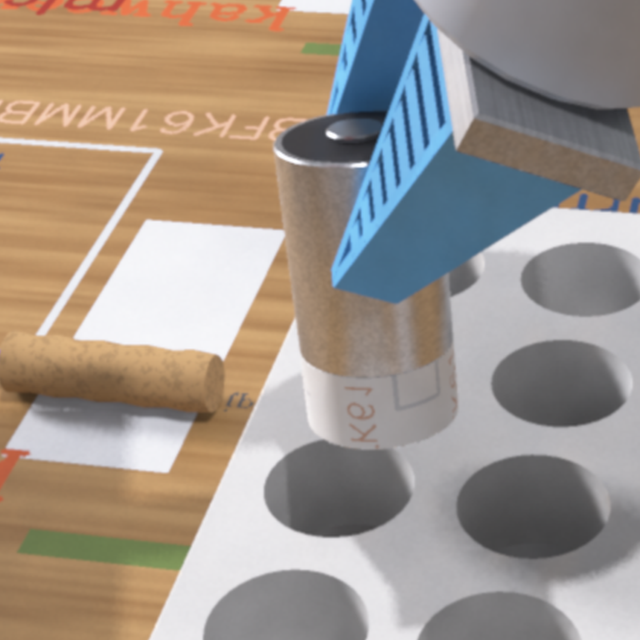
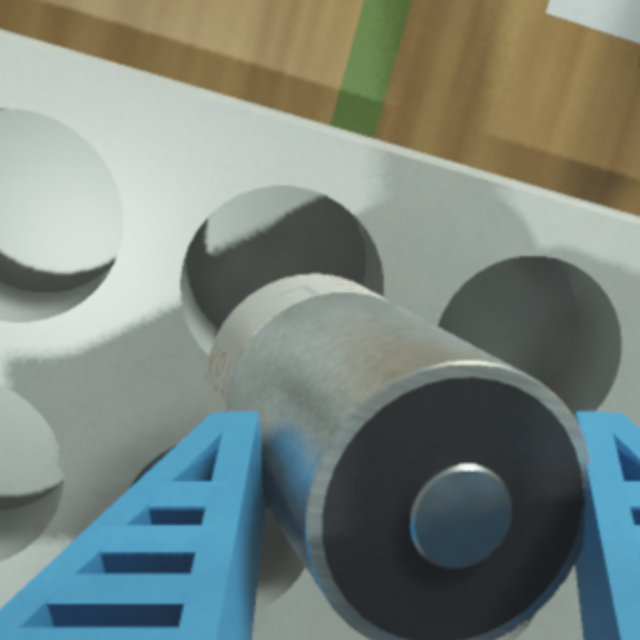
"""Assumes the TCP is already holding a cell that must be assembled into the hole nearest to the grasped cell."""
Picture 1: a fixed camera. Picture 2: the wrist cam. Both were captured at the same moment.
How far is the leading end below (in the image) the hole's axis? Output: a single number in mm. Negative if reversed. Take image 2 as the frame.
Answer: 9.0

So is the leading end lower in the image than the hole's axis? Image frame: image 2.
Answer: Yes

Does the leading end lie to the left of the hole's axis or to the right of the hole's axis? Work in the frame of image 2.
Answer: Right

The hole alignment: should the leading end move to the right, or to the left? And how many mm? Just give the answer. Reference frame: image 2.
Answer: Left, 2.5 mm

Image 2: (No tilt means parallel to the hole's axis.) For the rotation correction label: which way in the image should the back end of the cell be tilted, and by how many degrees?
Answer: Left, 11°
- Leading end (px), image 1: (383,413)
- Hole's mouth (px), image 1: (339,485)
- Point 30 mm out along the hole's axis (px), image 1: (322,350)
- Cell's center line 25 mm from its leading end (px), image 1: (370,280)
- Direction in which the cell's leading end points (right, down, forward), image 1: [0.06, 0.86, 0.51]
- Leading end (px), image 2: (310,378)
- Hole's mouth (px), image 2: (283,288)
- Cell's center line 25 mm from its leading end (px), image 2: (369,433)
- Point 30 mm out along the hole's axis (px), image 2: (295,335)
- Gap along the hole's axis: 13.5 mm
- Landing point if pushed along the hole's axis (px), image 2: (303,354)
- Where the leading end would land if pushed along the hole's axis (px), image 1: (389,471)
